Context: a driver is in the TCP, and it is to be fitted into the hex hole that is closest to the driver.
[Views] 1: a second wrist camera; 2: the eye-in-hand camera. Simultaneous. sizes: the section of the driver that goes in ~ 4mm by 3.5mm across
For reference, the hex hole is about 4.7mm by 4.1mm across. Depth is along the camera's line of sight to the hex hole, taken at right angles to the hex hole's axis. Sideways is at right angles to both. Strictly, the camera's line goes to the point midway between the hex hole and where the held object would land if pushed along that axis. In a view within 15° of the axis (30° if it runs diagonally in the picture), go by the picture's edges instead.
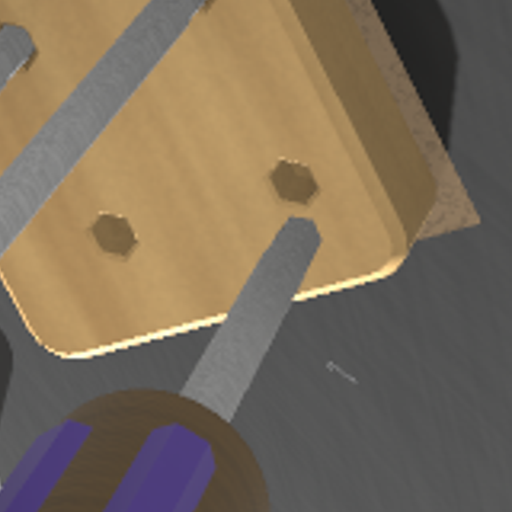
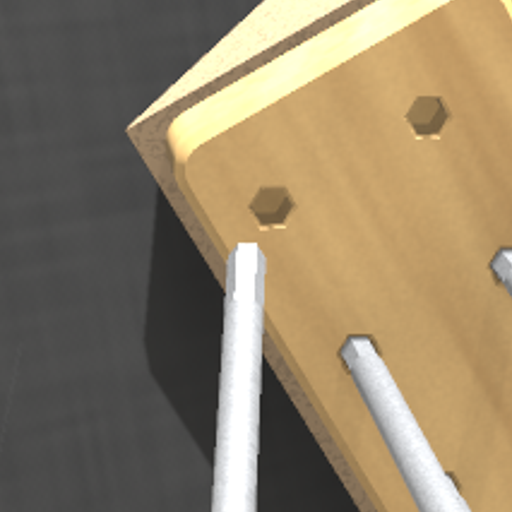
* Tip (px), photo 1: [299, 236]
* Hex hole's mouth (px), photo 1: [292, 184]
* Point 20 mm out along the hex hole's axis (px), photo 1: [213, 302]
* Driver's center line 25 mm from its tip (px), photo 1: [253, 320]
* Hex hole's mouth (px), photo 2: [272, 207]
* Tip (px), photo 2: [246, 256]
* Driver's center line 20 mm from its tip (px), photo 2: [240, 375]
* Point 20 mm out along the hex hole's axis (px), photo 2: [302, 265]
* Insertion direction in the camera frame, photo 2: [-0.23, -0.34, 0.91]
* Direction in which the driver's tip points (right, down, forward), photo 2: [-0.05, -0.61, 0.79]
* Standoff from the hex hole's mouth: 10.5 mm
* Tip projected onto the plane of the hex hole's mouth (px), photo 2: [233, 225]
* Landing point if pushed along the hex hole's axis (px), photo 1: [338, 176]
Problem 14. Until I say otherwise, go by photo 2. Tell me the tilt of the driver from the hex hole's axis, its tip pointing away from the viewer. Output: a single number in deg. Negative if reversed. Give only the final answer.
-12
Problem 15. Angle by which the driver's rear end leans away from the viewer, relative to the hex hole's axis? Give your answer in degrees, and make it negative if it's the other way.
+12
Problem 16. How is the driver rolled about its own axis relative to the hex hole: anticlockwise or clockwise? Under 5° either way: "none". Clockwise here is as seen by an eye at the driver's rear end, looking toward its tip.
none
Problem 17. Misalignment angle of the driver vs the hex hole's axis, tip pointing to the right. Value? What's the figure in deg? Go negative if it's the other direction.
+16
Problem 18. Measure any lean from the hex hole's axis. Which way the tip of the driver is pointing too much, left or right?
It points too much to the right.
